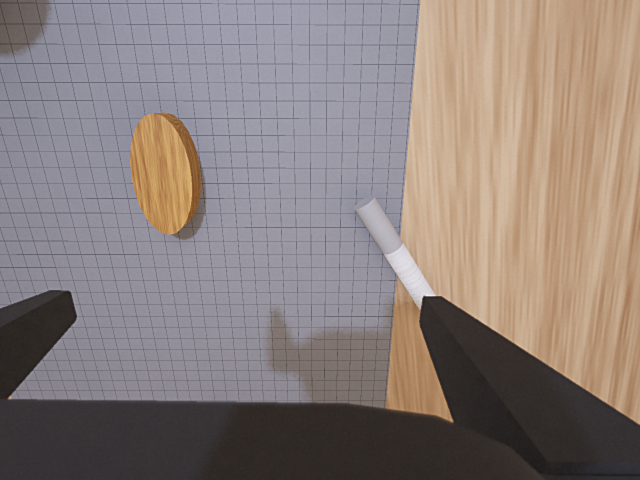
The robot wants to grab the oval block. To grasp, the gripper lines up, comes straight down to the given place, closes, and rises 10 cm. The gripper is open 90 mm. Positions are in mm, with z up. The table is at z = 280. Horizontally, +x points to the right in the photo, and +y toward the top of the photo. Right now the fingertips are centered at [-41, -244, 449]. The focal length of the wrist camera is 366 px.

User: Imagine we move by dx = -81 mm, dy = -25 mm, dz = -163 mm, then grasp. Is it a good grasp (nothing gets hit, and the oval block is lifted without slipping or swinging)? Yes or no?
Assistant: Yes

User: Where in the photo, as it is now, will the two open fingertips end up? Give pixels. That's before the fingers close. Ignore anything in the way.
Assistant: [113, 215] and [241, 217]

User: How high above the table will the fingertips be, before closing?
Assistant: 6 mm

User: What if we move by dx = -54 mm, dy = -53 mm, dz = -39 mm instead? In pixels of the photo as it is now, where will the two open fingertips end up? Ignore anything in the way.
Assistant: [32, 366] and [252, 369]

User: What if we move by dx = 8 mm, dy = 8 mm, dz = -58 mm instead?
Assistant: [180, 210] and [405, 214]

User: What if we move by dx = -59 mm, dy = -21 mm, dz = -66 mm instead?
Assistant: [46, 269] and [247, 272]

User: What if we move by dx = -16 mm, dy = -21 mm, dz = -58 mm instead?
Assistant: [132, 275] and [342, 278]

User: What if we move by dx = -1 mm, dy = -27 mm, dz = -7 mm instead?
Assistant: [107, 371] and [403, 375]

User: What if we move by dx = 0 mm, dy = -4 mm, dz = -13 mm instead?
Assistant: [105, 294] and [408, 298]

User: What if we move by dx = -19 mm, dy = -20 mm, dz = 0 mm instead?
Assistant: [23, 367] and [346, 371]
